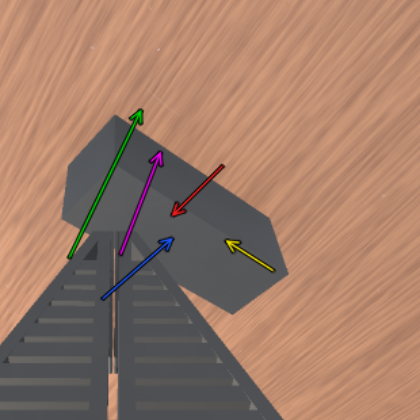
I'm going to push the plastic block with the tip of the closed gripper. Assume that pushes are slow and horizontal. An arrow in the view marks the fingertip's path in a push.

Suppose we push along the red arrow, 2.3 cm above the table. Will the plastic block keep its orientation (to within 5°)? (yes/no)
no
